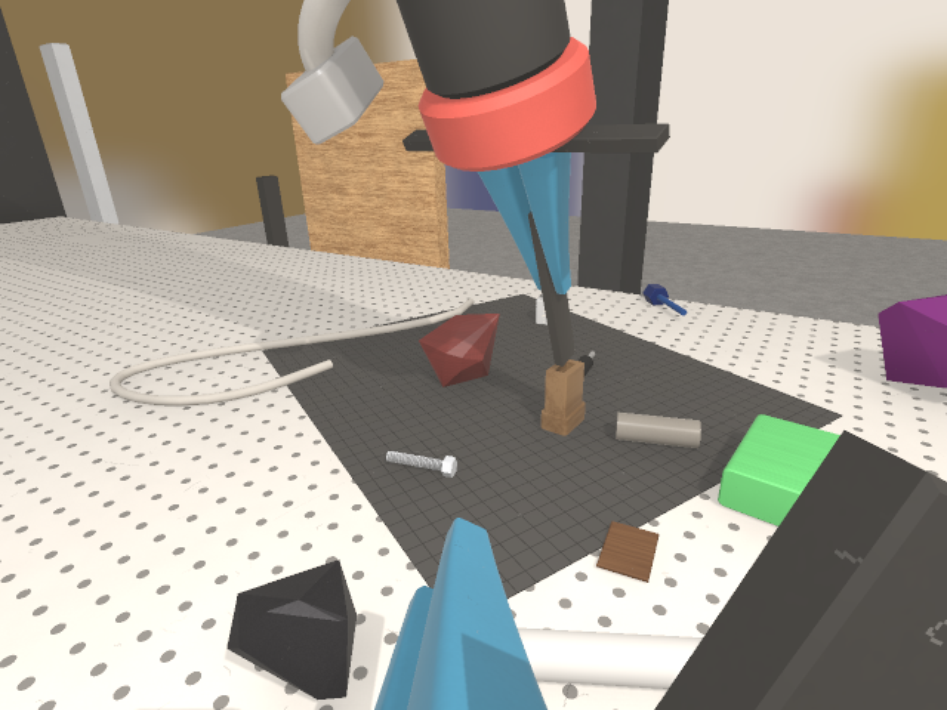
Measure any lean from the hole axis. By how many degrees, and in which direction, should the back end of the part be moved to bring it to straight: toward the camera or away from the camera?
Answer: 17°, away from the camera
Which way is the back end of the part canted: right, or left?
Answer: It's canted left.
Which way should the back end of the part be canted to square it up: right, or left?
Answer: It should be canted right.
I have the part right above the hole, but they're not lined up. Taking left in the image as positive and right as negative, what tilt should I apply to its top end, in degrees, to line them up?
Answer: -9°
